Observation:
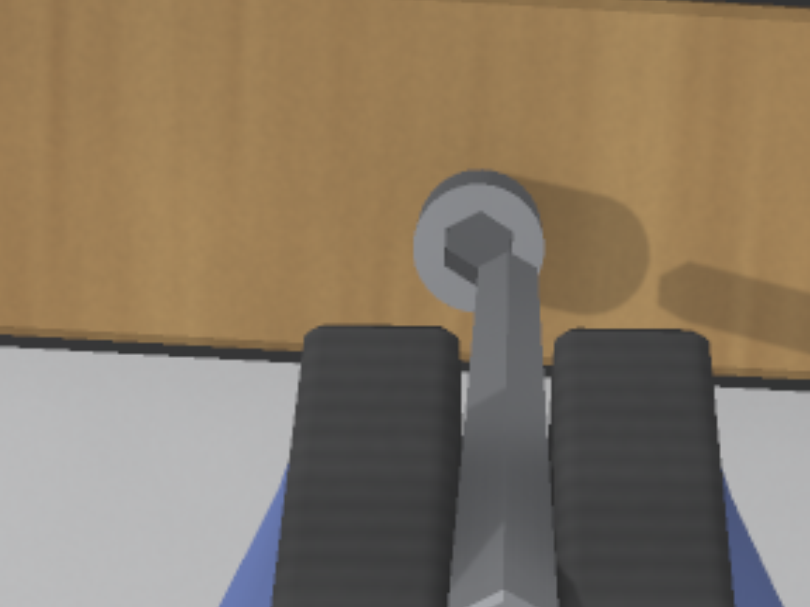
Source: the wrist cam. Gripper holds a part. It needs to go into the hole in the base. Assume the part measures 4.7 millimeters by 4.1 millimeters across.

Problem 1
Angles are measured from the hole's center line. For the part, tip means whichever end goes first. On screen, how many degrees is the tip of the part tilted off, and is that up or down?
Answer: 2.4°, up
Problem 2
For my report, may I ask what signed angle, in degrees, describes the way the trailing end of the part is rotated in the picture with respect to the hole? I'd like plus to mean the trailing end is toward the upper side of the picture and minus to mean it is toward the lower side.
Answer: -2.4°
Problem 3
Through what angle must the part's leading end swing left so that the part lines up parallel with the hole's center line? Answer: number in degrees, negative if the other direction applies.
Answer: 0.5
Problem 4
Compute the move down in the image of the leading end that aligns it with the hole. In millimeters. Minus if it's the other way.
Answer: -1.5
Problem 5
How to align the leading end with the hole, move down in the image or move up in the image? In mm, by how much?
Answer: Up, 1.5 mm
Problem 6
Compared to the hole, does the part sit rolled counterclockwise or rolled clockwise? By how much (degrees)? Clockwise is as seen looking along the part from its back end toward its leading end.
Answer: Counterclockwise, 2.6°
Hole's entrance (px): (478, 248)
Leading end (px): (507, 282)
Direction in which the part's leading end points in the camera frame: [0.01, -0.20, 0.98]
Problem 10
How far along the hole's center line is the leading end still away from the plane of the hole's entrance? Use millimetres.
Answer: Unclear from nearly end-on: probably 0 to 7 mm. A look from the side would help.
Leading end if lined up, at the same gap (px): (477, 261)
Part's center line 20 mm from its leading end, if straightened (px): (509, 368)
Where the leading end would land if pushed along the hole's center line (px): (507, 269)
